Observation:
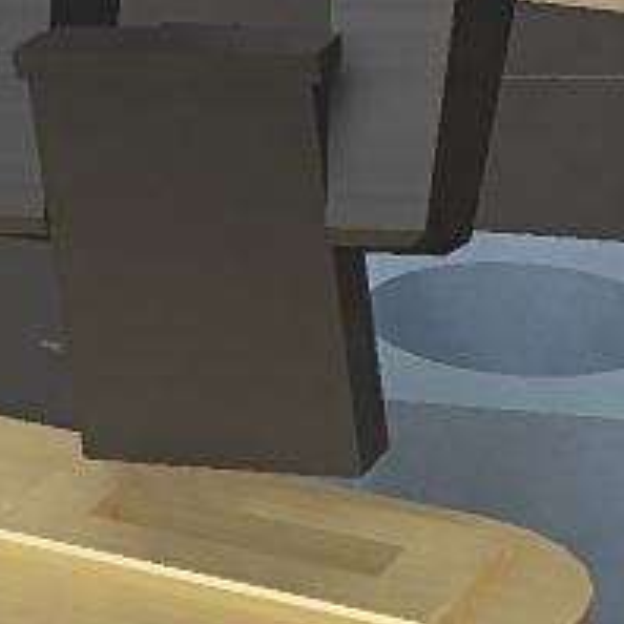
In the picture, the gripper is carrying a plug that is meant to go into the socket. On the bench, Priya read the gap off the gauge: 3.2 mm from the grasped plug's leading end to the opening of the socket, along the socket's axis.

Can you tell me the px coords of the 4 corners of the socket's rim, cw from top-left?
(85, 514), (118, 485), (406, 547), (377, 578)
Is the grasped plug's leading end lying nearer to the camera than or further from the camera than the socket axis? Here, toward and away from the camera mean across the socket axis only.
Further
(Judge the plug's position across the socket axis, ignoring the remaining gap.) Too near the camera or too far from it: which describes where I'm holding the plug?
Too far from it.
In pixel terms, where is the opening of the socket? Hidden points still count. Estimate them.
(244, 530)
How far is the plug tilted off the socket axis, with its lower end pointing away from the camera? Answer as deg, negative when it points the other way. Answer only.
-0.3
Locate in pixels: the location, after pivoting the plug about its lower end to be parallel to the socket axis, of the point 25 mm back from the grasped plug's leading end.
(244, 105)
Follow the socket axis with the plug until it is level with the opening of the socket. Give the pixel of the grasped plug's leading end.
(233, 499)
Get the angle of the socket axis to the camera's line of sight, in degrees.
65.5°
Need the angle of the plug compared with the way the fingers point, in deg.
25.7°
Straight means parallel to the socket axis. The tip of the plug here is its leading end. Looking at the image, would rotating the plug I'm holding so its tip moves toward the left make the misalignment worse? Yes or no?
No
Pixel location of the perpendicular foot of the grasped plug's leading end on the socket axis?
(245, 486)
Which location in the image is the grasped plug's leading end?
(234, 456)
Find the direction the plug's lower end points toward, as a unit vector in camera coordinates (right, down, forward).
[0.15, 0.96, 0.24]
